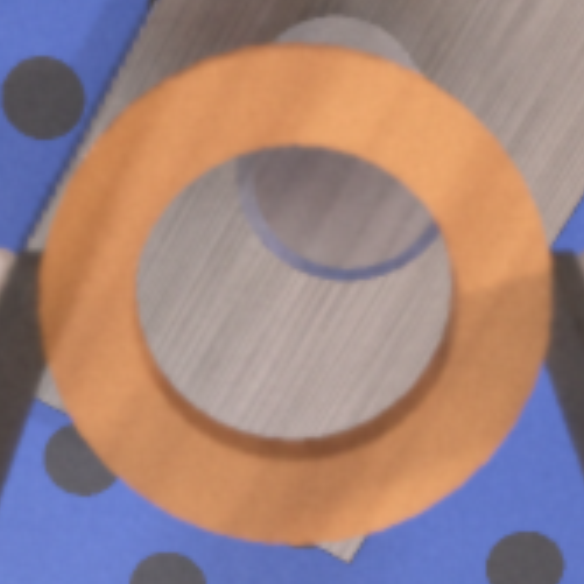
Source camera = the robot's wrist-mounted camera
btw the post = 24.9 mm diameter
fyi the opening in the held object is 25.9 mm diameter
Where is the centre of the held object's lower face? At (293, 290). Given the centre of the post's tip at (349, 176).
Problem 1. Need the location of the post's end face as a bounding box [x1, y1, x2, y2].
[254, 82, 444, 267]
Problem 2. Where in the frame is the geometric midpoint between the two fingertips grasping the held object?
(294, 299)
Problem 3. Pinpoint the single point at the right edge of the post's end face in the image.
(444, 177)
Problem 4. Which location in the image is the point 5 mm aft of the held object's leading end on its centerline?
(295, 305)
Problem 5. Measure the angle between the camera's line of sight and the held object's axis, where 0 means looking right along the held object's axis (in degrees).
15°
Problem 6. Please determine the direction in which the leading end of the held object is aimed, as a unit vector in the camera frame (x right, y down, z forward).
[0.00, -0.25, 0.97]
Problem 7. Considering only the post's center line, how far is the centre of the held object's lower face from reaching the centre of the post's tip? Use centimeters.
Can't tell exactly from nearly end-on: roughly 3.90 to 5.70 cm. A look from the side would help.
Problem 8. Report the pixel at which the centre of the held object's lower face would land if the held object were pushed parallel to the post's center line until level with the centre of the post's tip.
(290, 182)
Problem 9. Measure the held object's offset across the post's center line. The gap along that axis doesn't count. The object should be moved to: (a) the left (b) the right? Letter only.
b
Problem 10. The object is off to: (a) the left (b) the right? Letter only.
a
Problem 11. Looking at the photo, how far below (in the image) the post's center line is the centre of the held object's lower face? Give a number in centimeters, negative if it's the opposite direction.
0.07
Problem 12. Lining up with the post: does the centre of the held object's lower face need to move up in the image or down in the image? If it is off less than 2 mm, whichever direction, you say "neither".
neither
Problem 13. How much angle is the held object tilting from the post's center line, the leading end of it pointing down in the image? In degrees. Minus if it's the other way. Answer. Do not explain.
1
